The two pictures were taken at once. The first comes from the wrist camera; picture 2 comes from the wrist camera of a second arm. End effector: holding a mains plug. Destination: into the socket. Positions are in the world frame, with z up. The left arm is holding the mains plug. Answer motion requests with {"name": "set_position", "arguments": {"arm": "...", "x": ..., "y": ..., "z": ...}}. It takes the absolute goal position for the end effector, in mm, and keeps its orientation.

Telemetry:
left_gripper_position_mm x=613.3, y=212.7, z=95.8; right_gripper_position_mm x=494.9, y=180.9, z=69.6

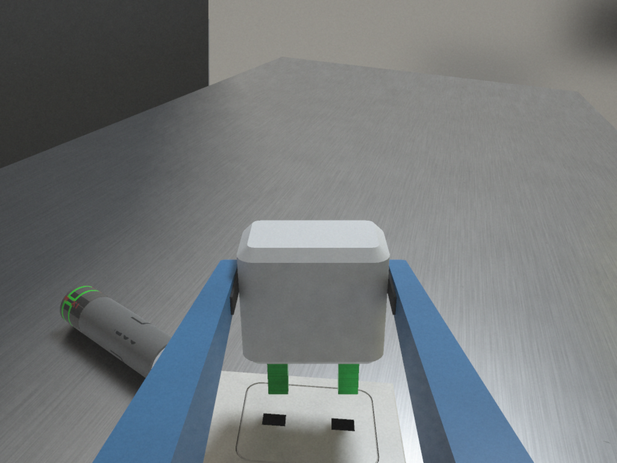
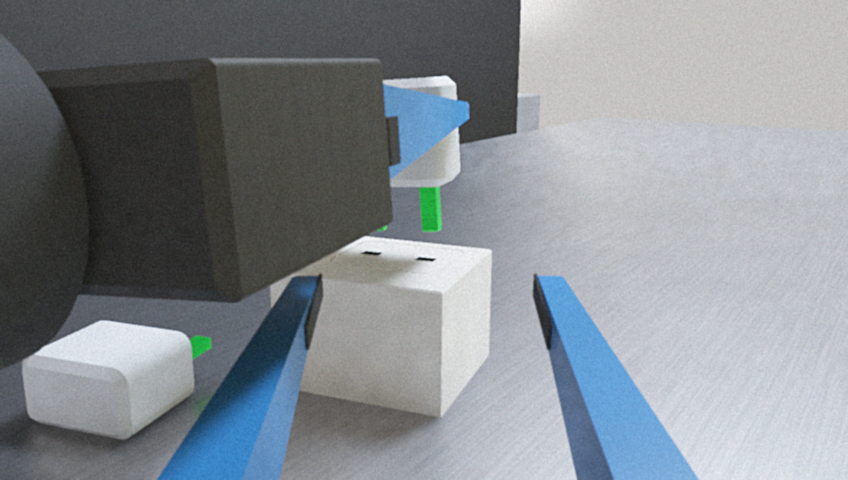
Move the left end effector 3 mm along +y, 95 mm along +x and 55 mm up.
{"name": "set_position", "arguments": {"arm": "left", "x": 708.3, "y": 215.7, "z": 150.8}}

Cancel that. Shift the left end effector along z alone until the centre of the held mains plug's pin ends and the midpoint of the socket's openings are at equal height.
{"name": "set_position", "arguments": {"arm": "left", "x": 613.3, "y": 212.7, "z": 86.8}}
